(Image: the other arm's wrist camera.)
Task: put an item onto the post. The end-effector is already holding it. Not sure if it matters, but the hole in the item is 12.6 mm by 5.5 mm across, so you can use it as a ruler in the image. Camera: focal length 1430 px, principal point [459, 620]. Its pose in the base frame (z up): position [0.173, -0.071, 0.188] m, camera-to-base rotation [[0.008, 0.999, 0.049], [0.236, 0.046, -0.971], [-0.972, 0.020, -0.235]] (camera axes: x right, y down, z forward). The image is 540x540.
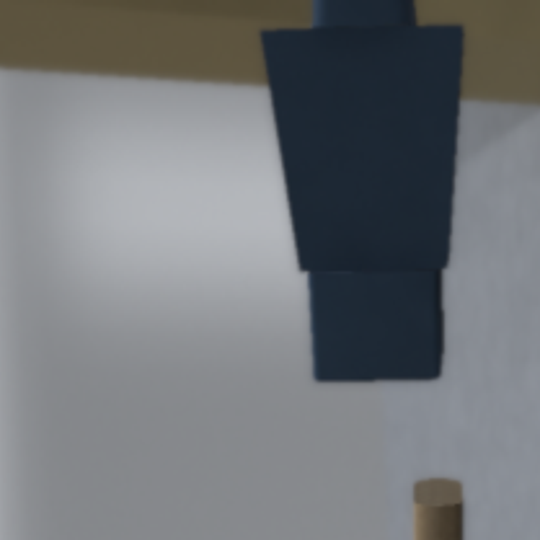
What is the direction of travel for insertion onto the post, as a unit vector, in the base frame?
[0.97, -0.25, -0.06]
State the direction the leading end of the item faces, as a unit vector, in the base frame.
[0.96, -0.28, -0.08]
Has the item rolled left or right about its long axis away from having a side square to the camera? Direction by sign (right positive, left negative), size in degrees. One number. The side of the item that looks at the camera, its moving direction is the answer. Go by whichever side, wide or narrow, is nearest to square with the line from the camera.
-4
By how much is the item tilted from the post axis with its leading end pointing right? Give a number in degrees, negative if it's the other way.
1
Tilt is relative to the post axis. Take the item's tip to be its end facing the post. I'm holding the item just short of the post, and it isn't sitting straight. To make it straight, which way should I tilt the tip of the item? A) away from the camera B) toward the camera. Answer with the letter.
B
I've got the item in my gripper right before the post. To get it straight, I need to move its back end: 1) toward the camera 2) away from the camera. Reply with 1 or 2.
2
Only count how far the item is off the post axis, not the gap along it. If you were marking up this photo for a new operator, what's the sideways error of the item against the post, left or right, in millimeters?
Left, 4.9 mm
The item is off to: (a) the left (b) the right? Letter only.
a
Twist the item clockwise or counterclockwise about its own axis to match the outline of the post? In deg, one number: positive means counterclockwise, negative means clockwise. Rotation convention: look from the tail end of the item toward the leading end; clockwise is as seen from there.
1
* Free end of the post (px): [438, 491]
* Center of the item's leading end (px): [383, 364]
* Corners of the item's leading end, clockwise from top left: [331, 349], [444, 346], [441, 380], [312, 383]
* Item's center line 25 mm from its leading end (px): [370, 68]
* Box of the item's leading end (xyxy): [312, 346, 444, 383]
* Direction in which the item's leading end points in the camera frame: [0.02, 0.94, 0.34]
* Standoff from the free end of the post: 11.8 mm
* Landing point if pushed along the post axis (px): [385, 491]
